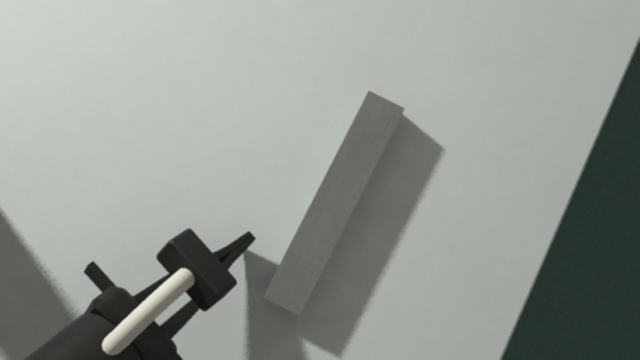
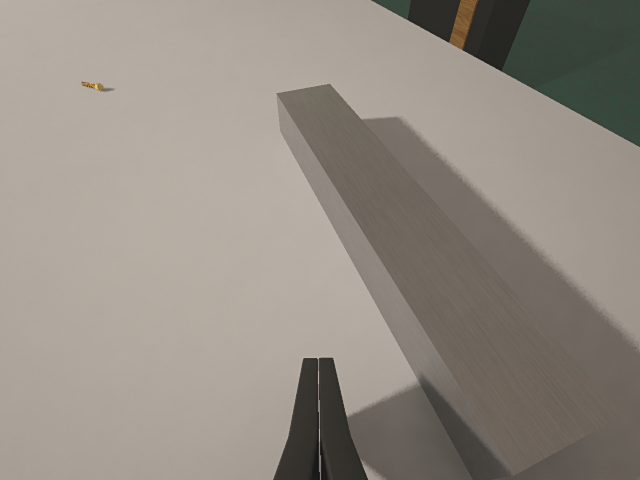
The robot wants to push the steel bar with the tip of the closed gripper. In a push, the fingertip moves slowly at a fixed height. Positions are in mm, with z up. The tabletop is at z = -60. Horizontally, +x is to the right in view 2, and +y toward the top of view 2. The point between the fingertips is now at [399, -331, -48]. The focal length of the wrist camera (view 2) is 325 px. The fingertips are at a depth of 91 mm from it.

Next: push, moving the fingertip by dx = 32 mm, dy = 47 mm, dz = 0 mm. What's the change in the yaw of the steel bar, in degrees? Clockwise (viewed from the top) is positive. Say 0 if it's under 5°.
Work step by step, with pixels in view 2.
The push goes from [318, 393] to [403, 258].
In view 2, it goes mostly up.
The center of mass is at [375, 210].
The push's line passes right of the center of mass.
Pushing up, right of the center of mass, turns it counterclockwise.
Answer: -11
